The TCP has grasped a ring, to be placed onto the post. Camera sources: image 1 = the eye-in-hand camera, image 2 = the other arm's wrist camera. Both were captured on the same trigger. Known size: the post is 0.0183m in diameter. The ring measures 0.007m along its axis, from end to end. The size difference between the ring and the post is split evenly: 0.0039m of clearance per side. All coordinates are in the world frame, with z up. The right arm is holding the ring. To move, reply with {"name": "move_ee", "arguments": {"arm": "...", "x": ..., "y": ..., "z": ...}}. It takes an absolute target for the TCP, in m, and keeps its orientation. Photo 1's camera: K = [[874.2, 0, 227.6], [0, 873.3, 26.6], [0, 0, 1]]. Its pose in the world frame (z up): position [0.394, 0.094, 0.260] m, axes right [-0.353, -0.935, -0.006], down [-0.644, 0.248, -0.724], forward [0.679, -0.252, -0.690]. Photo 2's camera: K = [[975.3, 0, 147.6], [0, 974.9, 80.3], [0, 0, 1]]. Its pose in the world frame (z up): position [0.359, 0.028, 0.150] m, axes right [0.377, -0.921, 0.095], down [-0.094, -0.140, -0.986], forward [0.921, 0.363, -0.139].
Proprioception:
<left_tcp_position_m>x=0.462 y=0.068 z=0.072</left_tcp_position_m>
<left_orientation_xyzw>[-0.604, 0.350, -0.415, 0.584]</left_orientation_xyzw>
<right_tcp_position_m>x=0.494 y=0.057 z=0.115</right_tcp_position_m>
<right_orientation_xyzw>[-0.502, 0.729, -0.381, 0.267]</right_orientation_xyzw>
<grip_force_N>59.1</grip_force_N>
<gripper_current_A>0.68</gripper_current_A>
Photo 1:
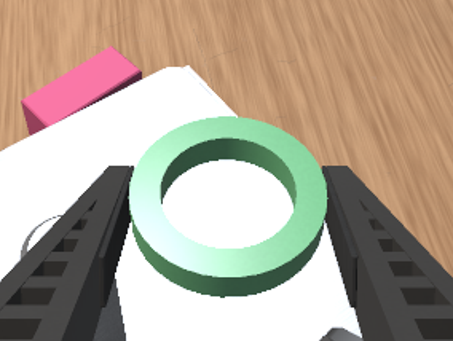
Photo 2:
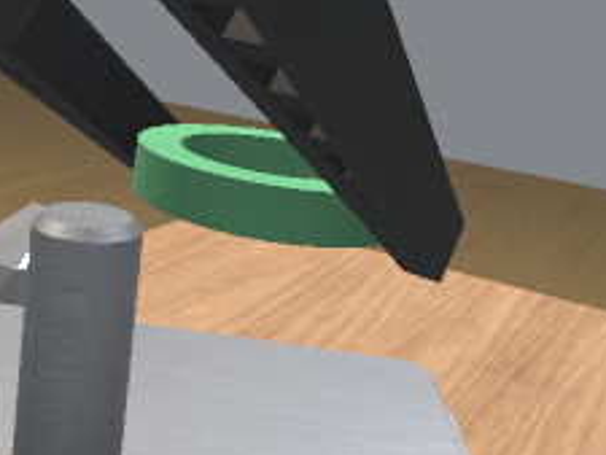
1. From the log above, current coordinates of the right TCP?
x=0.494 y=0.057 z=0.115
